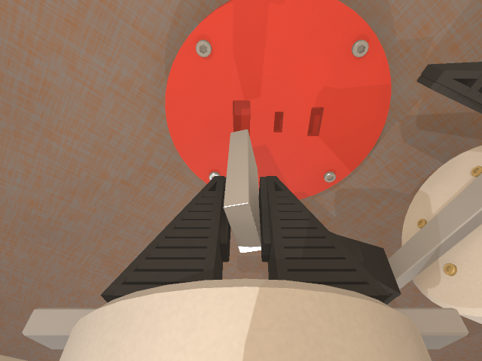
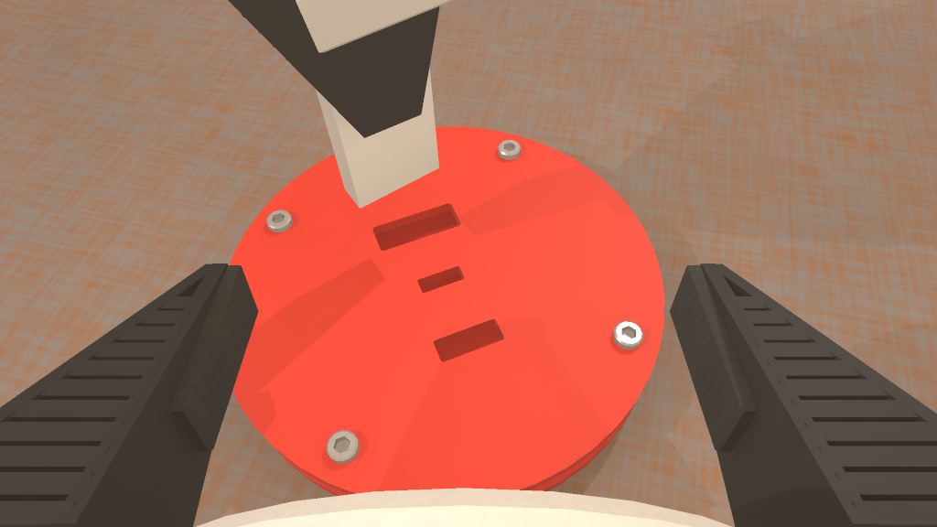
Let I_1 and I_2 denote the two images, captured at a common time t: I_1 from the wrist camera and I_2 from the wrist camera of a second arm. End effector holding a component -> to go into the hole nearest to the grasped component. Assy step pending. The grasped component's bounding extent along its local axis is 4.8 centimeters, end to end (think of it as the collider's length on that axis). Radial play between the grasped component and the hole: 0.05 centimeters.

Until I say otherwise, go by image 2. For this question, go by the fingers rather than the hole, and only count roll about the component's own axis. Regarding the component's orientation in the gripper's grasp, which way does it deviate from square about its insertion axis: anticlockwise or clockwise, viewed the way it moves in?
Anticlockwise
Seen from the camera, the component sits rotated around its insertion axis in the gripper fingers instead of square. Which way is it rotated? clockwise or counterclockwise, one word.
counterclockwise
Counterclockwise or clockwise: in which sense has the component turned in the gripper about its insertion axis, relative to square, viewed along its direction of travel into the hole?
Counterclockwise
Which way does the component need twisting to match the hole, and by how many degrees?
Clockwise, 13°
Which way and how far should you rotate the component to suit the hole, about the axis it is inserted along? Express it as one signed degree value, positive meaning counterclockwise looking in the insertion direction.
-13°
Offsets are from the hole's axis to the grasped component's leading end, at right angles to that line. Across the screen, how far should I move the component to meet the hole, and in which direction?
4.0 mm to the right
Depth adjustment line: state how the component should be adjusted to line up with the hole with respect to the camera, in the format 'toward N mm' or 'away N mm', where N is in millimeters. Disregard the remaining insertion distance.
away 2.4 mm
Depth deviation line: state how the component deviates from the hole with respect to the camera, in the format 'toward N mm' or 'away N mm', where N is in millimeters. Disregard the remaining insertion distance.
toward 2.4 mm
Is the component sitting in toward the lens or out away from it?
in
